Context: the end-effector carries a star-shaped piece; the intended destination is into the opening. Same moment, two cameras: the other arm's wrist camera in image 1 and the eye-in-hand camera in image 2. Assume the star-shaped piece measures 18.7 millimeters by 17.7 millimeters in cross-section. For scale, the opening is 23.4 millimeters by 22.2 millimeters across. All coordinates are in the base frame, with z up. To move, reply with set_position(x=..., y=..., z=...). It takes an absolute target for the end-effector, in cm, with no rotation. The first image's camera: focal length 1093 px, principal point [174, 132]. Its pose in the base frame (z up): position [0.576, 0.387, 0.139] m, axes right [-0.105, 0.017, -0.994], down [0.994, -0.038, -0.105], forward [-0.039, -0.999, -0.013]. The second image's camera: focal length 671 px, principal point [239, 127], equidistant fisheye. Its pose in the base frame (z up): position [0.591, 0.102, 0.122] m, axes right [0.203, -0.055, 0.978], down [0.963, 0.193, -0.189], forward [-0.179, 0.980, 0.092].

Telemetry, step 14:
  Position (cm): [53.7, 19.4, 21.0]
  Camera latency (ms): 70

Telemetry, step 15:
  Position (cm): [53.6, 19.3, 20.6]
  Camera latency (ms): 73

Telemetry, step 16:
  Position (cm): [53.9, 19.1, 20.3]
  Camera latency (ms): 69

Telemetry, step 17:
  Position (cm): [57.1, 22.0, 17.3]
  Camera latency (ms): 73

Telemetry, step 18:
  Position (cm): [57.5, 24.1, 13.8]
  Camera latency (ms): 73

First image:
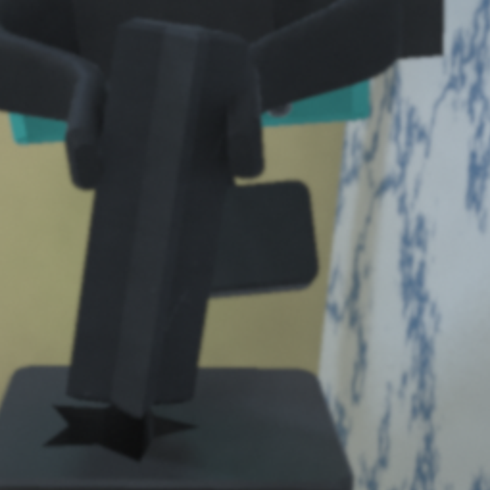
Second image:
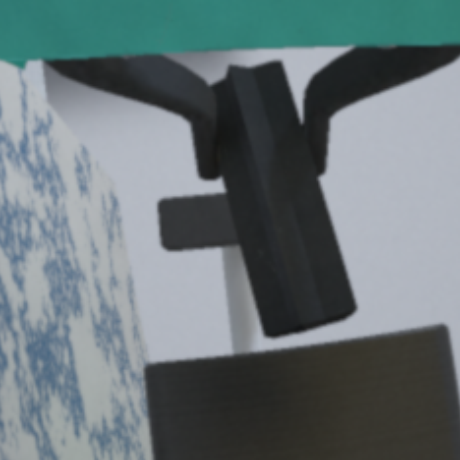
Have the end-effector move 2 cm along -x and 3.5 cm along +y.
set_position(x=55.5, y=27.6, z=13.8)
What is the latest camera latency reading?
73 ms
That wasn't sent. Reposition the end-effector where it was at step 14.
set_position(x=53.7, y=19.4, z=21.0)
